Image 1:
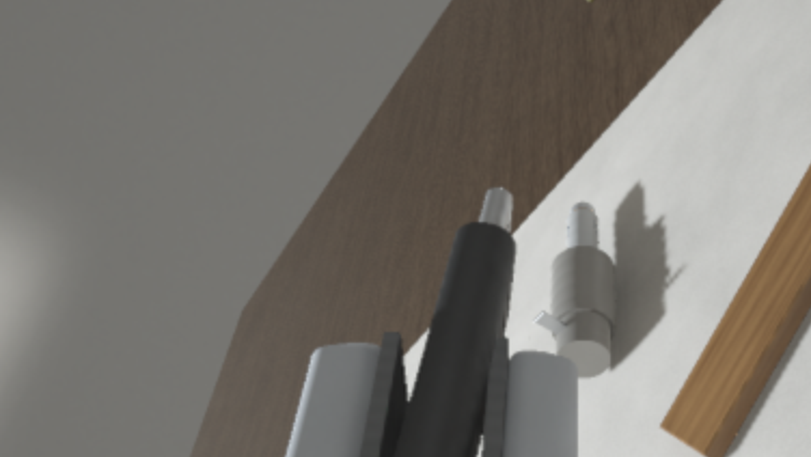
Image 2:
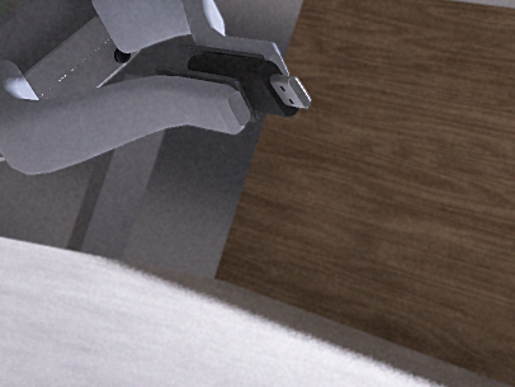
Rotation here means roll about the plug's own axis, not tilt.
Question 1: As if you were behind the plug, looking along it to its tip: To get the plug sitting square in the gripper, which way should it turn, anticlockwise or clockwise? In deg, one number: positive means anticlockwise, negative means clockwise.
4
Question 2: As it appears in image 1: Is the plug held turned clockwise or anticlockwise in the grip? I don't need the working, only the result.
Clockwise
